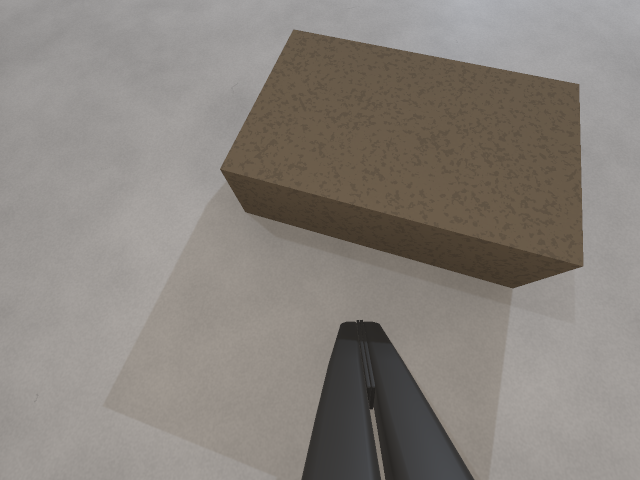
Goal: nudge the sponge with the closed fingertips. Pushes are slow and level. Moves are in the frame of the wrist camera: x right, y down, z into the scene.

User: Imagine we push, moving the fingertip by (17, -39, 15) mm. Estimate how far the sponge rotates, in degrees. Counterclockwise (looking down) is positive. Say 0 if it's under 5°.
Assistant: 10

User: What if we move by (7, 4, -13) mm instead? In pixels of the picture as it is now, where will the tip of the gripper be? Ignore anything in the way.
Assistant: (395, 363)

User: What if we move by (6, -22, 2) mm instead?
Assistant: (377, 255)

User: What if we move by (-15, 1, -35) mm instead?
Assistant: (298, 402)
